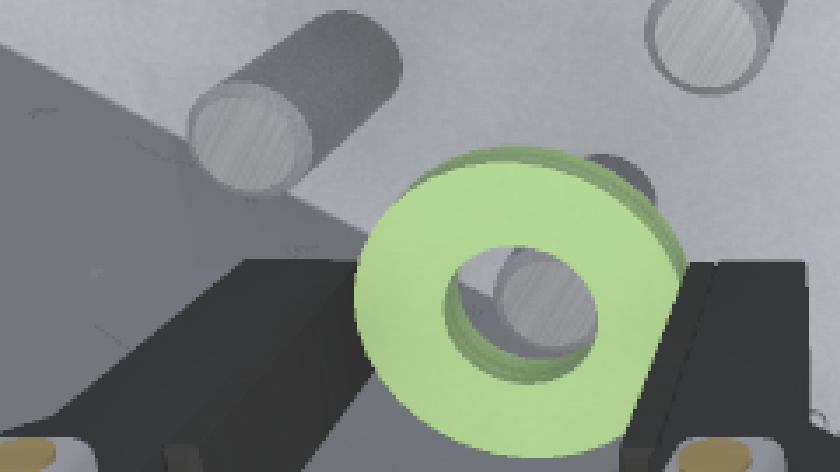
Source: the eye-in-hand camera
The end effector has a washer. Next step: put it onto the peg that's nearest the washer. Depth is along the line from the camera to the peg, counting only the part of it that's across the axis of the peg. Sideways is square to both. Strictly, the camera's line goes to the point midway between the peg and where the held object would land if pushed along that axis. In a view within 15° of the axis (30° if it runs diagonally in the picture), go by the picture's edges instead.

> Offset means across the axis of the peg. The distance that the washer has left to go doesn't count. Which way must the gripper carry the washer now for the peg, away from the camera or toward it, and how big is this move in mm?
Away from the camera, 9.0 mm.
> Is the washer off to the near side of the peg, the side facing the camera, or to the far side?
near
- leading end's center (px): (534, 293)
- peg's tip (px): (550, 304)
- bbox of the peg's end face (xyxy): [502, 261, 597, 345]
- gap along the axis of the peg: 15.5 mm
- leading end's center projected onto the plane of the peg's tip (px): (573, 224)
